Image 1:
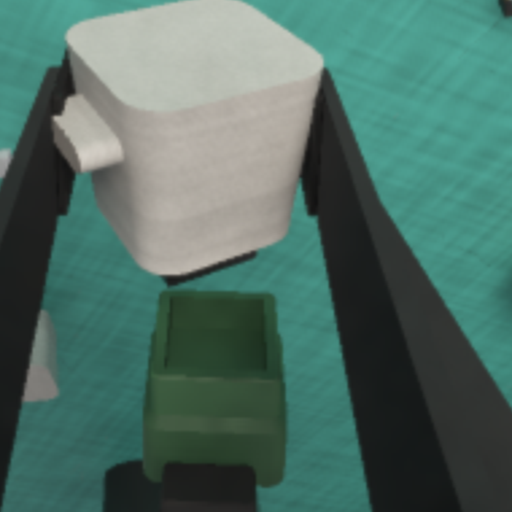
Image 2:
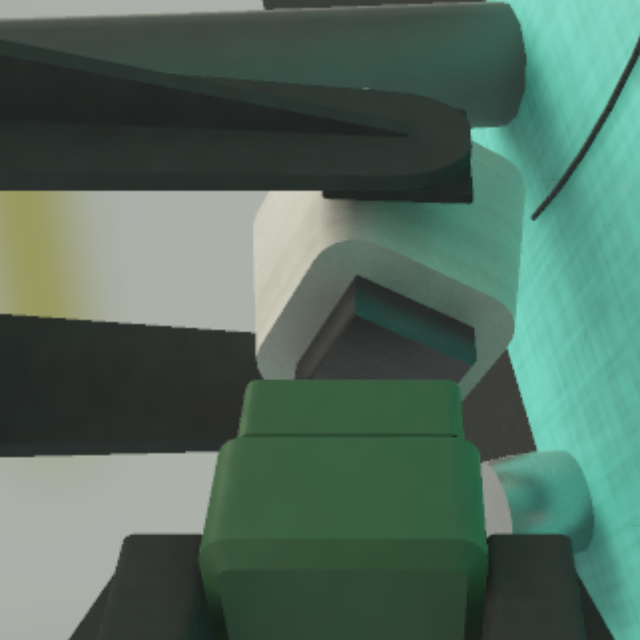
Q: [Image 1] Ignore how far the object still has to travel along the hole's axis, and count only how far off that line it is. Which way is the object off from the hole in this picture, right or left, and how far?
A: Left, 5 mm
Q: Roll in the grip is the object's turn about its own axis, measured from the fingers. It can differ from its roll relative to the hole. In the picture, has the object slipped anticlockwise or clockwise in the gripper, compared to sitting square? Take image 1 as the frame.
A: anticlockwise
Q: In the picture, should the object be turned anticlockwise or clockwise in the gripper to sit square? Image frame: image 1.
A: clockwise
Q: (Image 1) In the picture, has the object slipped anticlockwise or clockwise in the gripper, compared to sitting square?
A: anticlockwise
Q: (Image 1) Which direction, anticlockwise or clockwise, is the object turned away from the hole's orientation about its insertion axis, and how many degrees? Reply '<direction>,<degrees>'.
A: anticlockwise,30
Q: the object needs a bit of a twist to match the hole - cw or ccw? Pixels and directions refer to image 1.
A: cw
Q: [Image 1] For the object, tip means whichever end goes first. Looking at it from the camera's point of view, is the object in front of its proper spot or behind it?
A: behind
